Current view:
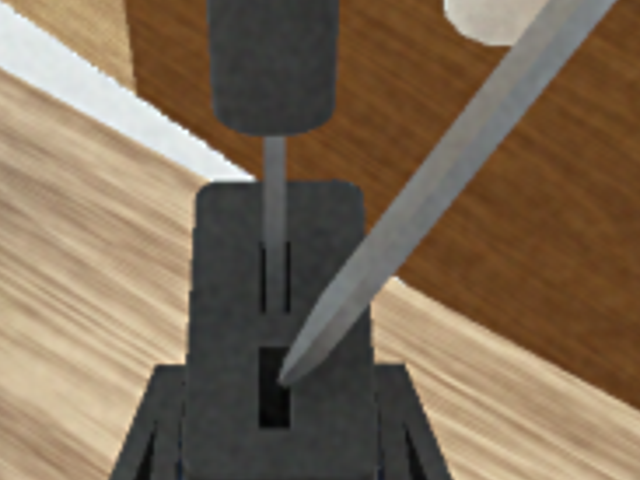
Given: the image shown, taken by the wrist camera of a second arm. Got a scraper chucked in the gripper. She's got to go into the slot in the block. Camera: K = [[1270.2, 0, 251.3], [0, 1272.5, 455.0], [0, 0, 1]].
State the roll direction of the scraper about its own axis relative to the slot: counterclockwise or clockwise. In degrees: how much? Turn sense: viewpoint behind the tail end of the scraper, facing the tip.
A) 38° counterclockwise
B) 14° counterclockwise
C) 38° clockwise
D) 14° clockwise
D
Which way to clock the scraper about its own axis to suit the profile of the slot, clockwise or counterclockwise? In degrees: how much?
counterclockwise, 14°
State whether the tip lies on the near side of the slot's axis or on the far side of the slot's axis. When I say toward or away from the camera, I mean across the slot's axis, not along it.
far side
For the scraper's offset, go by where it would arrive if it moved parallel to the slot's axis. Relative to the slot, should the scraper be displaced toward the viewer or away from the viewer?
Toward the viewer
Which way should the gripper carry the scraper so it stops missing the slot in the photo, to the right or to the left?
It should carry it to the left.
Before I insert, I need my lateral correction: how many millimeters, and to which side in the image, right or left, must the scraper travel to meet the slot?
1.2 mm, left
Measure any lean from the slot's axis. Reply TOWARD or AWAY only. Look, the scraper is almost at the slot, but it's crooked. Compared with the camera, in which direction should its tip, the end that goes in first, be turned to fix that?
AWAY
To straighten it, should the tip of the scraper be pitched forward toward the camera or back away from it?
The tip should be pitched back away from the camera.
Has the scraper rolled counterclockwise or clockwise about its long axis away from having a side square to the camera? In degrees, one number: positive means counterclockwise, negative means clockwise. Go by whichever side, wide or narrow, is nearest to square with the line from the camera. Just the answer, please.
+13
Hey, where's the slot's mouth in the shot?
(275, 387)
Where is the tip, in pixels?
(285, 373)
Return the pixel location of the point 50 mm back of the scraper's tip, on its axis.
(565, 18)
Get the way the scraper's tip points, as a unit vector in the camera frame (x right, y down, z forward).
[-0.48, 0.58, 0.66]
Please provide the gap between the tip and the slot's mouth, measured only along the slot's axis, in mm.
1.0 mm
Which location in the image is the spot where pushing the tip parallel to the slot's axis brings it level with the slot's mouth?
(285, 379)
